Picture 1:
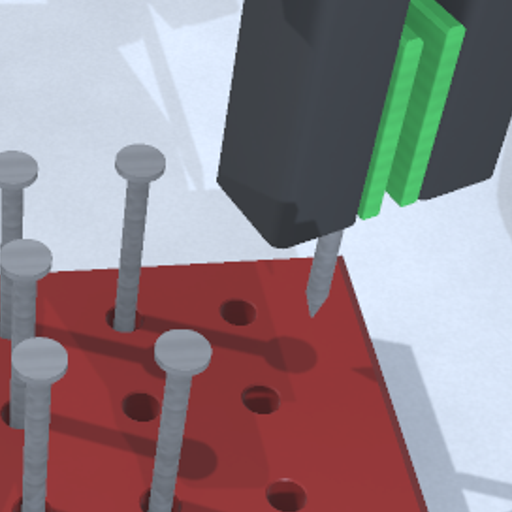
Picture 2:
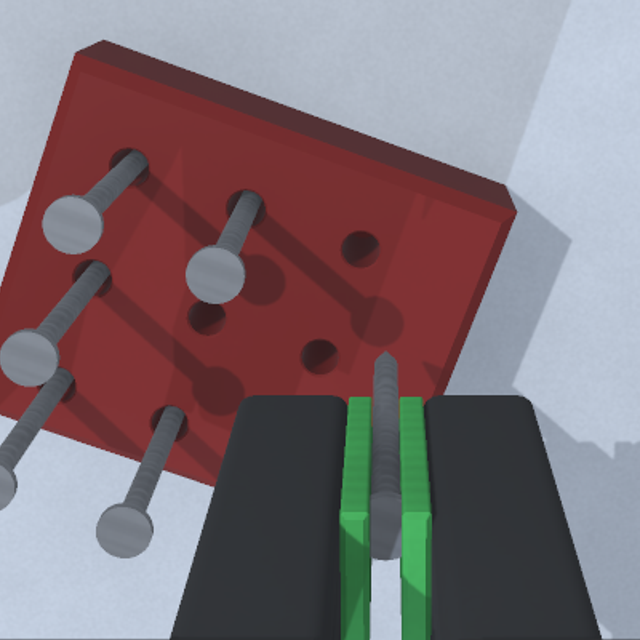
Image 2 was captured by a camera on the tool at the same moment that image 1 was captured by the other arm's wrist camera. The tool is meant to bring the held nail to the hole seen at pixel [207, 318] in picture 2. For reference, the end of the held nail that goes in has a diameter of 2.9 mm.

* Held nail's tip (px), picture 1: [311, 316]
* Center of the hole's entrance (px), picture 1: [141, 406]
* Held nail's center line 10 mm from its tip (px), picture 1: [324, 262]
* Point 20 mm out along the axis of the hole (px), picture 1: [154, 301]
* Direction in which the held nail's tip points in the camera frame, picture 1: [0.00, 0.66, 0.75]
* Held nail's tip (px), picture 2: [385, 352]
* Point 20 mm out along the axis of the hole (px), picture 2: [182, 375]
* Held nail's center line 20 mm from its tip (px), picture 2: [385, 418]
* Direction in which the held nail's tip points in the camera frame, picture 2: [0.00, -0.20, 0.98]
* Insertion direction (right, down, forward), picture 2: [0.00, -0.20, 0.98]
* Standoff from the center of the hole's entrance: 8.3 mm
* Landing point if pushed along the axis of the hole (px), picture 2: [385, 330]
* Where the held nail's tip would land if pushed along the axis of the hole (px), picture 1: [302, 357]
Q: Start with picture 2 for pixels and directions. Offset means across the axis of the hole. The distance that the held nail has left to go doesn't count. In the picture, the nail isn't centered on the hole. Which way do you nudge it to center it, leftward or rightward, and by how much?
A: Leftward, 24.0 mm
